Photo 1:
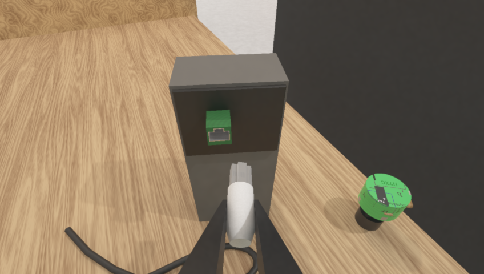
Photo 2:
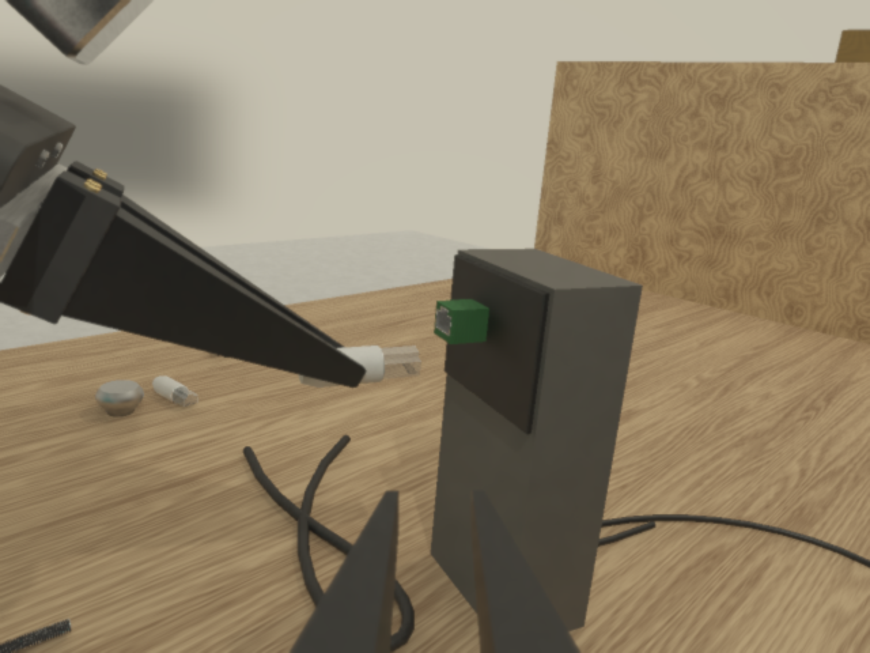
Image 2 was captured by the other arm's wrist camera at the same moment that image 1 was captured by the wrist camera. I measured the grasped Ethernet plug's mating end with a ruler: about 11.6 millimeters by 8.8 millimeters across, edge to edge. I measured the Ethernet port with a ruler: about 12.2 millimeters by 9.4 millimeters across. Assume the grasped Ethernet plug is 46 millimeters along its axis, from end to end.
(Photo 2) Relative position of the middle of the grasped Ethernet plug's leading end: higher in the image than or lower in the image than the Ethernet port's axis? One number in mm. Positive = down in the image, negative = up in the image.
14.6
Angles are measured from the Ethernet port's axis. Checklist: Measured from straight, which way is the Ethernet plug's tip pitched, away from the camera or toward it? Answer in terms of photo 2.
The tip is pitched 5° toward the camera.
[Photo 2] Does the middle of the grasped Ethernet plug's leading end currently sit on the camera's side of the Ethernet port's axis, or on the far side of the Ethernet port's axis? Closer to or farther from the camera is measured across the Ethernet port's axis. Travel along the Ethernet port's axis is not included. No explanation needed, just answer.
camera's side
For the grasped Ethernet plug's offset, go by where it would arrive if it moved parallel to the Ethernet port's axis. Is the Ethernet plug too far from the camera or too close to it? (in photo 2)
Too close to the camera, by 7.1 mm.
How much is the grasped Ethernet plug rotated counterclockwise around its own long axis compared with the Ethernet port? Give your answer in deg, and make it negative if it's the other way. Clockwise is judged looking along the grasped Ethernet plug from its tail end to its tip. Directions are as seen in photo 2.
-12
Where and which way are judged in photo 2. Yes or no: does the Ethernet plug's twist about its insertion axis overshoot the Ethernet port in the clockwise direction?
Yes
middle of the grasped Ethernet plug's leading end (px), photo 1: (240, 167)
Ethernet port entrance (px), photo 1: (219, 136)
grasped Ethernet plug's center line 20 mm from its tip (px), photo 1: (240, 196)
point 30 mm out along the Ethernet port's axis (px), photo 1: (220, 173)
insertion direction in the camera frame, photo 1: [-0.09, -0.68, 0.73]
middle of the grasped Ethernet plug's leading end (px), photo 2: (415, 360)
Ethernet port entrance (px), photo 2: (443, 322)
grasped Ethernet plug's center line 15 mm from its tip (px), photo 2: (379, 363)
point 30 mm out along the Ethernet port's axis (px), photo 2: (376, 326)
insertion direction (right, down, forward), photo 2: [0.89, -0.06, 0.45]
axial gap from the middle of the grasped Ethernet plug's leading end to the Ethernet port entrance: 17.2 mm
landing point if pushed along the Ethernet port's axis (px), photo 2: (454, 357)
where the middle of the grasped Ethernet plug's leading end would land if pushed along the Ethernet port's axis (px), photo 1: (238, 148)
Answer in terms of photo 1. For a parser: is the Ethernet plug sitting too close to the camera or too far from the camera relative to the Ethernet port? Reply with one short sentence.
It is too far from the camera.
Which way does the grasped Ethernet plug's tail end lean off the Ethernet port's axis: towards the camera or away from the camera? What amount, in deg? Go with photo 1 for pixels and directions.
1° away
